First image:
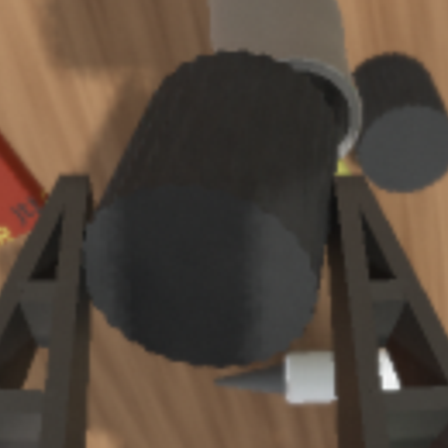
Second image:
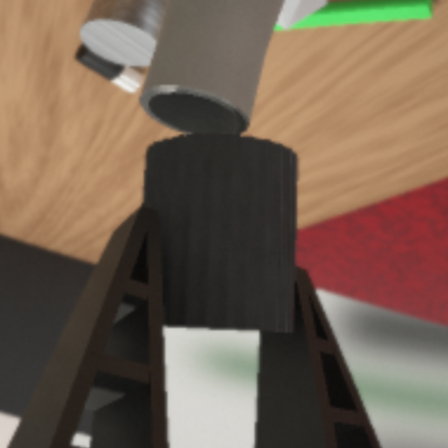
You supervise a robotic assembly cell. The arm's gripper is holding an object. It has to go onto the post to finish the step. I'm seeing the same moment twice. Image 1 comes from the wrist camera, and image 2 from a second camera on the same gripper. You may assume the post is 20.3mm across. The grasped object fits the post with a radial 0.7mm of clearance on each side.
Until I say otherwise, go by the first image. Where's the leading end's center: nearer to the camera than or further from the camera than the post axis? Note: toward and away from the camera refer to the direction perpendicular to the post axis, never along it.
nearer
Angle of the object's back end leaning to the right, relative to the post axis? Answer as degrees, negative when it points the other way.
-12
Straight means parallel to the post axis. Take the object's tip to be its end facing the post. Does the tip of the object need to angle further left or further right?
Further left
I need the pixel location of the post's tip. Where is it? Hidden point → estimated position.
[293, 121]
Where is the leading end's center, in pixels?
[241, 138]
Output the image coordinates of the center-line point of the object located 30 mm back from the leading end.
[197, 278]
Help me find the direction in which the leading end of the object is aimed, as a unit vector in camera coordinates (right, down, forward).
[0.20, -0.50, 0.84]
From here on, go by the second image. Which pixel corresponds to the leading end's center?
[221, 156]
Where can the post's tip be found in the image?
[193, 115]
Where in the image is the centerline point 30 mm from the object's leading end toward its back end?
[214, 323]
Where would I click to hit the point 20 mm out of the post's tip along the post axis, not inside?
[165, 221]
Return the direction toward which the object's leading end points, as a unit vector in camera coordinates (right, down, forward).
[0.05, -0.98, 0.21]
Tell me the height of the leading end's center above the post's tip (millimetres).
5 mm
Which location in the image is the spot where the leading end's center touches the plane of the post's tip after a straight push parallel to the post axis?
[227, 132]
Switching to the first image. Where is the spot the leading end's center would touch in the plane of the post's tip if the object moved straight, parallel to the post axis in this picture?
[240, 120]
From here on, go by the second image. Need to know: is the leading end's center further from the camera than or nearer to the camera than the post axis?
further
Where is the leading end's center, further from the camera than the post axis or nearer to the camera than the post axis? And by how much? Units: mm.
further, 4 mm
